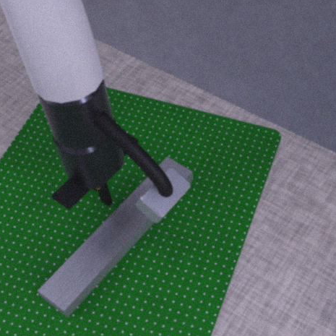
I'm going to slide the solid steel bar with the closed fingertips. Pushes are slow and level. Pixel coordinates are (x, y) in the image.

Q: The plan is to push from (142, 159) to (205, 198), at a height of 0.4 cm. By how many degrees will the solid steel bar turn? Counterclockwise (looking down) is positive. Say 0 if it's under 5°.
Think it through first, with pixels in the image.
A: In the image, it goes mostly right.
The center of mass is at (121, 231).
The push's line passes above the center of mass.
Pushing right, above the center of mass, turns it clockwise.
Answer: -30
